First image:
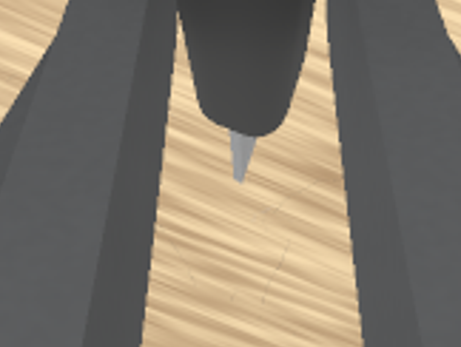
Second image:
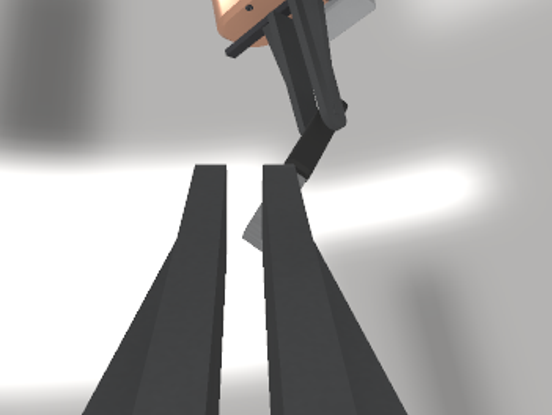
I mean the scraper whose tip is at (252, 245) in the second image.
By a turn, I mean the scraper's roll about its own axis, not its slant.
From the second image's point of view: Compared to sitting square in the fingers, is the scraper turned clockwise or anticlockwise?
Anticlockwise

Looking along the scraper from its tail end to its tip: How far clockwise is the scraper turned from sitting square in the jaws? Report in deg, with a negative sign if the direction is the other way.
19.5

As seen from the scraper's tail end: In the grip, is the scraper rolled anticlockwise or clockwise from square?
Clockwise

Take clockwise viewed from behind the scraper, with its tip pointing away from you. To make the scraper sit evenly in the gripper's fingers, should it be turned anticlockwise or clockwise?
Anticlockwise
